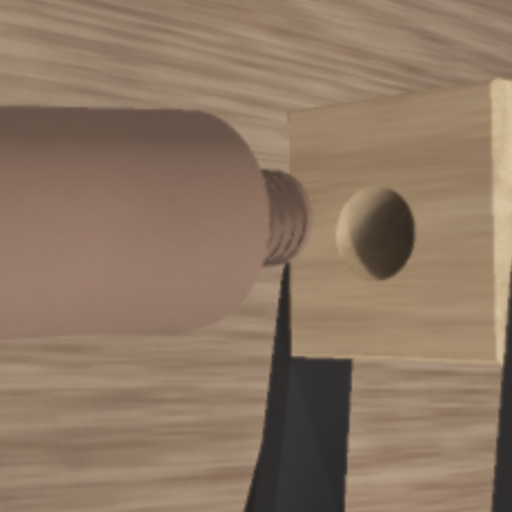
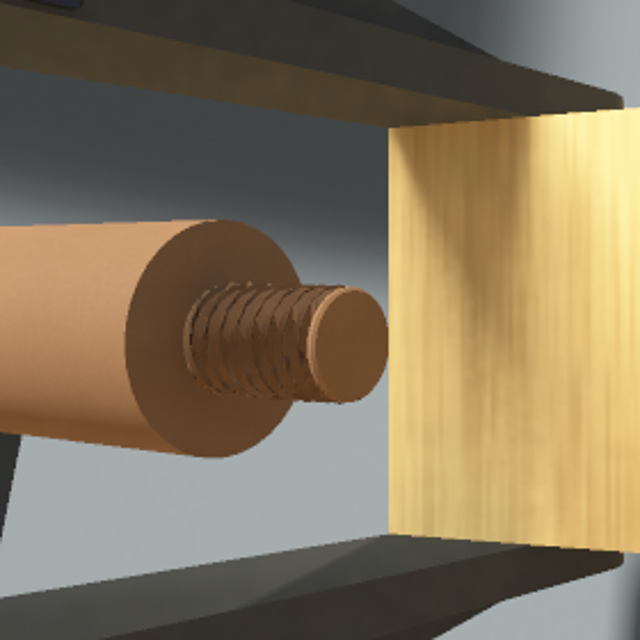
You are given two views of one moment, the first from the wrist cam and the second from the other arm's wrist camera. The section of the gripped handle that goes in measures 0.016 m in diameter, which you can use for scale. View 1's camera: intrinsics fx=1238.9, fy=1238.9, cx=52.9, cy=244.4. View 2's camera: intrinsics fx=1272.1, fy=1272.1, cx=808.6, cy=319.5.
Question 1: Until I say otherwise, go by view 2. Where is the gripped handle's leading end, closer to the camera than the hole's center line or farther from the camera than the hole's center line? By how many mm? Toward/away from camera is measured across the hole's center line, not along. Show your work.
View 2: tip at (354, 345), hole at (509, 346)
View 1: tip at (275, 217), hole at (374, 233)
Let g be the gap along the axis, d the offset away from view 2's camera, and s the offset downward in view 2
s ≈ -0.1 mm
In view 2 it looks 20.0 mm out along the axis: 0.8 g - 0.59 d = 20.0
In view 1 it looks -1.7 mm across the axis (down is positive): -0.99 d + 0.11 s = -1.7
Solving: g = 26.3 mm, d = 1.7 mm
Answer: farther, 1.7 mm

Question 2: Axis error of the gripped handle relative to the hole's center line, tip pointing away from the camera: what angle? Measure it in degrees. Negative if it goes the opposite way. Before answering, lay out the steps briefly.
Tip at (354, 345)
50 mm back along its center line: (73, 332)
If it were straight, that would be at (90, 344)
The difference has a component of 17.7 px closer to the camera
At about 6.25 px/mm, that's 17.7 / 6.25 = 2.8 mm
Its back end leans asin(2.8 / 50) = 3° that way, so its tip points farther from the camera
Answer: +3

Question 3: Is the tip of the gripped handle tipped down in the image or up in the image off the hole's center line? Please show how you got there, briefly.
Tip at (354, 345)
50 mm back along its center line: (73, 332)
If it were straight, that would be at (90, 344)
The difference has a component of 12.0 px up in the image
At about 6.81 px/mm, that's 12.0 / 6.81 = 1.8 mm
Its back end leans asin(1.8 / 50) = 2° that way, so its tip points down in the image
Answer: down
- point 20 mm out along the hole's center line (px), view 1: (300, 229)
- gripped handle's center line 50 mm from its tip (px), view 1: (40, 222)
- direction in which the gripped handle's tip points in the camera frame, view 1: [0.76, -0.03, 0.65]
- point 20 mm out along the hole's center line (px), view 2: (381, 346)
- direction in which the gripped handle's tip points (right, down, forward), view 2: [0.94, 0.03, -0.34]
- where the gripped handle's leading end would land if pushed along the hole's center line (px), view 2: (517, 345)
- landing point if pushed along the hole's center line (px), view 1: (375, 224)

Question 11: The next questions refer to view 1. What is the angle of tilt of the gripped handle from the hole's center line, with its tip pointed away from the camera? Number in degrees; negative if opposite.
+2

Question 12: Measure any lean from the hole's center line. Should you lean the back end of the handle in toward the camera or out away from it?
away
